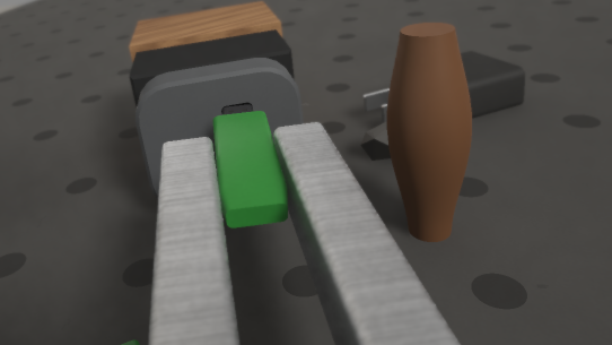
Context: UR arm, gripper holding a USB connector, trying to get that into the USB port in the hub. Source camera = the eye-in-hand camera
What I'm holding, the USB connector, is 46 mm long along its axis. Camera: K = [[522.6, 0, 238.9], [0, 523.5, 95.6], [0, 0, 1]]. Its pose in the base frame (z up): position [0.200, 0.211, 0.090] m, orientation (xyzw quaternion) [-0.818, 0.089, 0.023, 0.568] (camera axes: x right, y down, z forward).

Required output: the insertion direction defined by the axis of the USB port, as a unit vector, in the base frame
[0.01, 1.00, 0.00]
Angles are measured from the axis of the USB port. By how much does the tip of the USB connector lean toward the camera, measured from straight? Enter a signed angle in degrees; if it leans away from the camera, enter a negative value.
4°
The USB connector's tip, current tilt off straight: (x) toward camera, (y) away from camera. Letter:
x
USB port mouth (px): (237, 109)
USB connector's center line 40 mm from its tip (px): (253, 195)
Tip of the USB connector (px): (237, 109)
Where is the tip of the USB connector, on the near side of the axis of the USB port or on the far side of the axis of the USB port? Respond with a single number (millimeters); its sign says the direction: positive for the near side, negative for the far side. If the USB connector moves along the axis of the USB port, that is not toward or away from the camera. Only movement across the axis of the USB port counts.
3.0
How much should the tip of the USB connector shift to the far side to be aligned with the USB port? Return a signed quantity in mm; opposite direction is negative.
3.0
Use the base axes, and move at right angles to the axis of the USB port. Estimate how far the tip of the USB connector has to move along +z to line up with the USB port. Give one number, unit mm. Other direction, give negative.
-3.0
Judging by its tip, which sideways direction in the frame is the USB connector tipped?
Right
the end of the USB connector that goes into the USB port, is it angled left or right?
right
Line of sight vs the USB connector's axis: 26°
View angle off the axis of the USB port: 22°
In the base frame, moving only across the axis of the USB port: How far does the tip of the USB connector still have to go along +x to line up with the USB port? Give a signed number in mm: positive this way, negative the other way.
0.2
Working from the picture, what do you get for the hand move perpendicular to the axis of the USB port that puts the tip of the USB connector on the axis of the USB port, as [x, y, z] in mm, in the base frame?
[0.2, 0.0, -3.0]
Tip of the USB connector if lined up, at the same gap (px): (239, 119)
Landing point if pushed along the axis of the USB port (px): (234, 99)
